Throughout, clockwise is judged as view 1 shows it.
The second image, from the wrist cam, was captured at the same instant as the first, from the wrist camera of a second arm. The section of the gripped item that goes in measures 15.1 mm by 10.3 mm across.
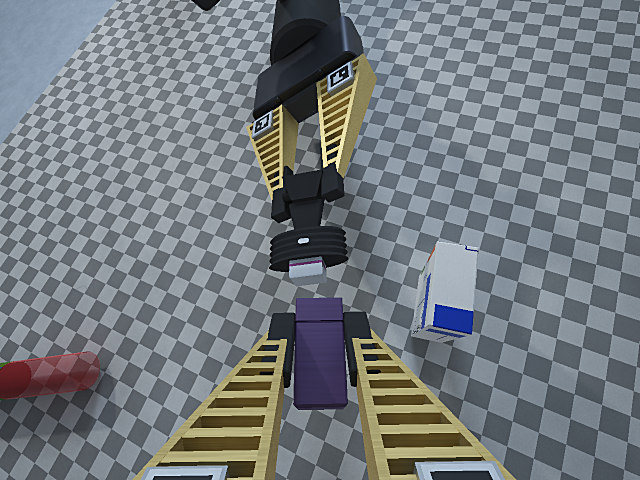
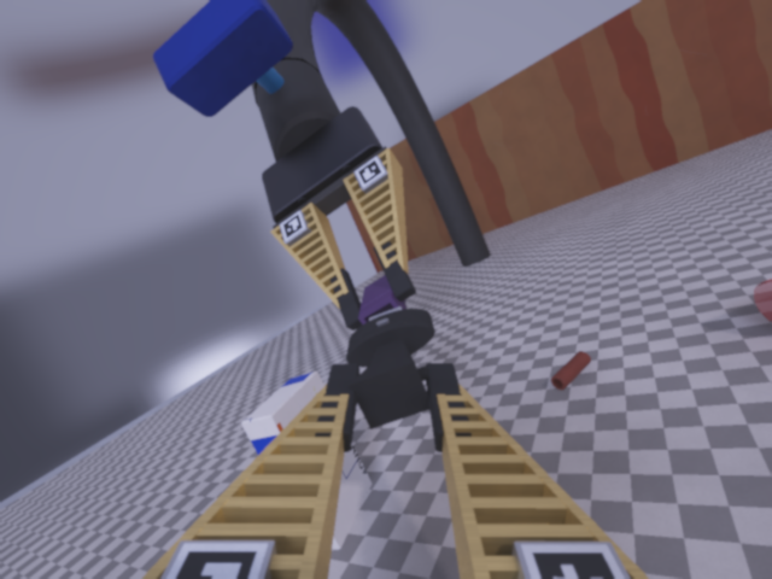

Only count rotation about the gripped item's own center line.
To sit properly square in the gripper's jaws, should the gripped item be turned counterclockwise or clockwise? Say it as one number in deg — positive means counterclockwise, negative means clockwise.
+21
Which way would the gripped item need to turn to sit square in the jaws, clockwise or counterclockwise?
counterclockwise
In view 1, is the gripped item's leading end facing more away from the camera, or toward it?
toward
